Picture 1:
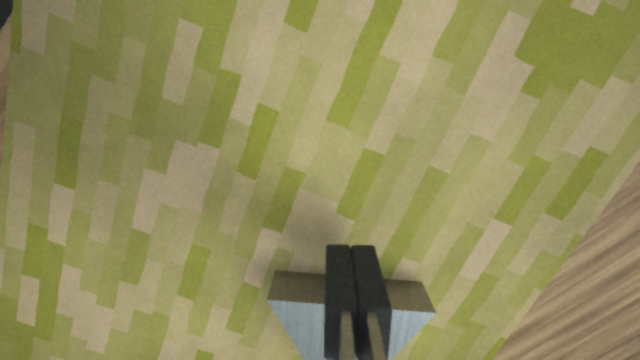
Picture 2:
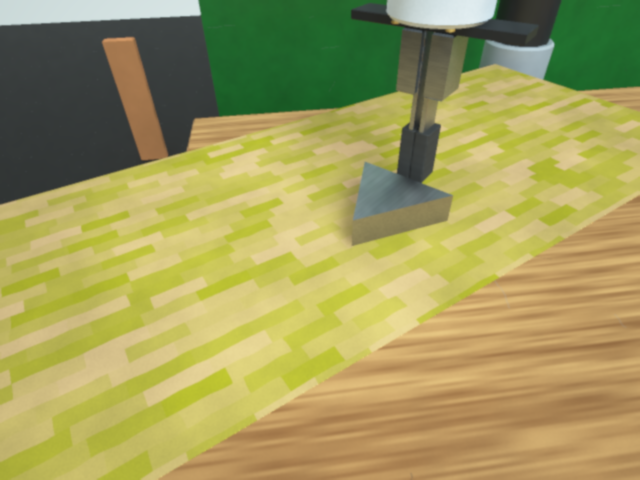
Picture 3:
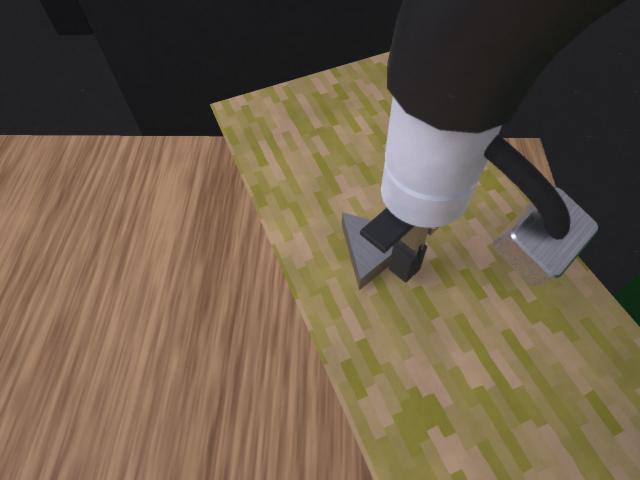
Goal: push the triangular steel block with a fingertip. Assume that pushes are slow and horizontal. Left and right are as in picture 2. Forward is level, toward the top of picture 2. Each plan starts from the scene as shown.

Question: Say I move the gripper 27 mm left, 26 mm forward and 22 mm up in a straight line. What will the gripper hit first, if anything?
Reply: Nothing

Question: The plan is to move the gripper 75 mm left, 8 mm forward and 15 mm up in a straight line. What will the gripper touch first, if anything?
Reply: The triangular steel block

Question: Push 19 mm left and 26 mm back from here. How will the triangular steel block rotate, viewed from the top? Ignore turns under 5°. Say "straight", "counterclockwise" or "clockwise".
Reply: straight

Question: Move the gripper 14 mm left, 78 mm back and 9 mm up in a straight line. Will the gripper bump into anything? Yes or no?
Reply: Yes

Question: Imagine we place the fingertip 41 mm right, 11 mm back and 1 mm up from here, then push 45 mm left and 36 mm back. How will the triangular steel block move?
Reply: It slides, and turns clockwise by about 40° (seen from above).

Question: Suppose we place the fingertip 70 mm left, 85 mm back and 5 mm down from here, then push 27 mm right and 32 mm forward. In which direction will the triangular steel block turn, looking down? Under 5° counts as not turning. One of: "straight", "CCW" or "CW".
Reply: straight

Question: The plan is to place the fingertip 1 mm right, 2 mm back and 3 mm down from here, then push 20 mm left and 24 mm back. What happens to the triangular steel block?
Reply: It slides along with almost no turn.

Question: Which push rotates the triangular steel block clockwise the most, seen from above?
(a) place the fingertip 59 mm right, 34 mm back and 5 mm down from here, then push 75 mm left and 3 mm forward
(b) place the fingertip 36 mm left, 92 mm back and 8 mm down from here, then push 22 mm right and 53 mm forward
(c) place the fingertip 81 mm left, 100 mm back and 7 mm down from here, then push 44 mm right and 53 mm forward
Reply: (a)
